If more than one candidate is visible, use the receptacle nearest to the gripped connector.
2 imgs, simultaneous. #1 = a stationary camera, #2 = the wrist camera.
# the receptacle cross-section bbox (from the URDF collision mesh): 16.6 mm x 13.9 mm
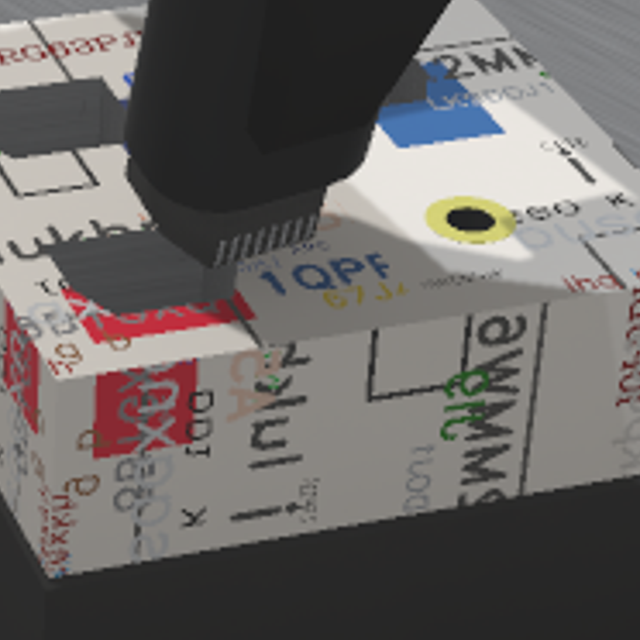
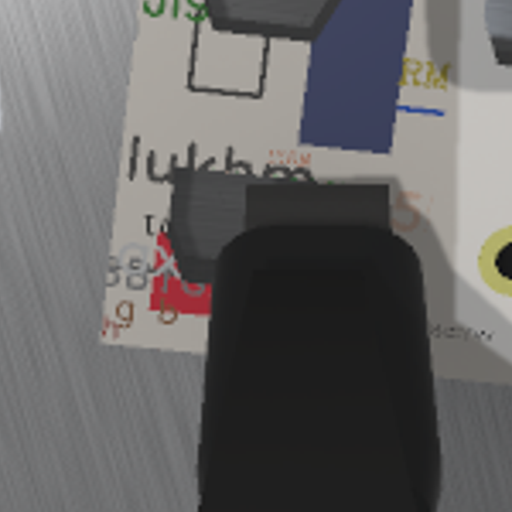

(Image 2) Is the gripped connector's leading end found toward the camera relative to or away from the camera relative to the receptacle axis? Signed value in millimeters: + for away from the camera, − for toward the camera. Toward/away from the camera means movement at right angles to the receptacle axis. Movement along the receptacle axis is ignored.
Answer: -0.2
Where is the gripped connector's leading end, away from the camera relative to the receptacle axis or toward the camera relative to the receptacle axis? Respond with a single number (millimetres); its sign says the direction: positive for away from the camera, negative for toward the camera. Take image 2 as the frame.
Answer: -0.2
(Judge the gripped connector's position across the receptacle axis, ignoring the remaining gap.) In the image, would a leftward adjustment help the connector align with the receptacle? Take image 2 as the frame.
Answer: Yes
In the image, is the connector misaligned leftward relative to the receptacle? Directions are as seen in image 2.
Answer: No
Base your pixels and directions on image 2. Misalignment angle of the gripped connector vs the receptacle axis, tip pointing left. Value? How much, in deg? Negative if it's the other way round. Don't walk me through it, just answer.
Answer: -5
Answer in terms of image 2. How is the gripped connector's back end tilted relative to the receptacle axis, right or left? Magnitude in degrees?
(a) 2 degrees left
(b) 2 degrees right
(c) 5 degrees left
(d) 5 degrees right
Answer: c
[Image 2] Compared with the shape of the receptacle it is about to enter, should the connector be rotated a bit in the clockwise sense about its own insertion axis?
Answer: Yes
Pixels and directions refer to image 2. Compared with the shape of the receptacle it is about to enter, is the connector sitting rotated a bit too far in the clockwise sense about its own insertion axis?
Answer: No
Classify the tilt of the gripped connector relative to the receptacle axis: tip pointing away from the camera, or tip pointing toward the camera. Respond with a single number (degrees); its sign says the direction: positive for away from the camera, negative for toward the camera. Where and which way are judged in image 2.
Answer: -18
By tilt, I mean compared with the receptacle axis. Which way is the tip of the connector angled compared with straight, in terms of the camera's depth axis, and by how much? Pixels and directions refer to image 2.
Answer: Toward the camera, 18°
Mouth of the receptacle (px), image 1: (149, 269)
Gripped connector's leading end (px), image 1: (229, 205)
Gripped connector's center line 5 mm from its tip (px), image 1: (237, 170)
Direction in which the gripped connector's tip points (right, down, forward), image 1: [-0.09, 0.63, 0.77]
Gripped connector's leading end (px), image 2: (317, 230)
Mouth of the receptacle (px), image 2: (239, 230)
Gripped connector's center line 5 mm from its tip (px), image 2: (317, 257)
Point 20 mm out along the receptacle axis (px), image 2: (241, 290)
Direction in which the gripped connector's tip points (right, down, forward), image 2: [0.00, -0.51, 0.86]
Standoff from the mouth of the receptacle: 4.2 mm
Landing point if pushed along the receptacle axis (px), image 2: (315, 219)
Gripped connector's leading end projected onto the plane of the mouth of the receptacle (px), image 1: (226, 243)
